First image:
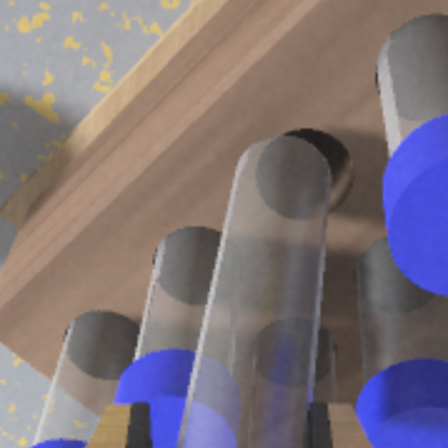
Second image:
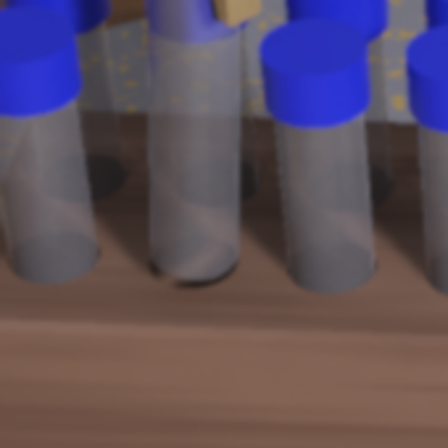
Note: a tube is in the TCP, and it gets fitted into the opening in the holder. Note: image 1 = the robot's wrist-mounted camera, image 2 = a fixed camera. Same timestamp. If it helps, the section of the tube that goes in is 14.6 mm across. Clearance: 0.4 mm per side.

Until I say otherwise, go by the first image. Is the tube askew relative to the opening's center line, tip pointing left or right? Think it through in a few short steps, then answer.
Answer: Tip at (283, 176)
50 mm back along its center line: (250, 396)
If it were straight, that would be at (277, 375)
The difference has a component of 27.6 px left
At about 8.57 px/mm, that's 27.6 / 8.57 = 3.2 mm
Its rear end leans asin(3.2 / 50) = 4° that way, so its tip points right
=> right
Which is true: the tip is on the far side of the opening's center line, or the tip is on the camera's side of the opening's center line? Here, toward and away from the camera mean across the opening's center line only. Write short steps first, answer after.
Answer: The first image: tip at (283, 176), opening at (304, 176)
The second image: tip at (194, 257), opening at (193, 262)
Let g be the gap along the axis, d the offset away from the first image's camera, and s the offset to the right in the first image
s ≈ -3.3 mm
In the first image it looks 0.0 mm out along the axis: 0.44 g + 0.9 d + 0.02 s = 0.0
In the second image it looks 0.8 mm out along the axis: 0.8 g + 0.32 d + 0.5 s = 0.8
Solving: g = 3.8 mm, d = -1.8 mm
=> camera's side
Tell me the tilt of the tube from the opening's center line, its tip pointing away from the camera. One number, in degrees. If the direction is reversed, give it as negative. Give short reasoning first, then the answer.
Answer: If it were straight, the tube would be seen about 26° from end-on
It's seen about 30° from end-on
Its rear end leans 30 - 26 = 4° away from the camera, so its tip points towards the camera
=> -4
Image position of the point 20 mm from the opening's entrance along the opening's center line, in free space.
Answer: (305, 241)
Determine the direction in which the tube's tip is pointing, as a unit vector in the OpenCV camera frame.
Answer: [0.12, -0.71, 0.69]
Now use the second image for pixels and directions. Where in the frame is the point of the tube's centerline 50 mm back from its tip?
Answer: (193, 14)
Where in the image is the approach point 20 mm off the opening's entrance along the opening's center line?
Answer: (182, 169)
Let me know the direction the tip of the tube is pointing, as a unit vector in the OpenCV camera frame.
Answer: [-0.15, 0.79, 0.60]
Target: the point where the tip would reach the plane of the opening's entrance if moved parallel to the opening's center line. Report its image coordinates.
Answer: (196, 274)
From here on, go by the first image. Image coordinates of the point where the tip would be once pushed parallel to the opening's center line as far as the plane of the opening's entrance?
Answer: (284, 165)
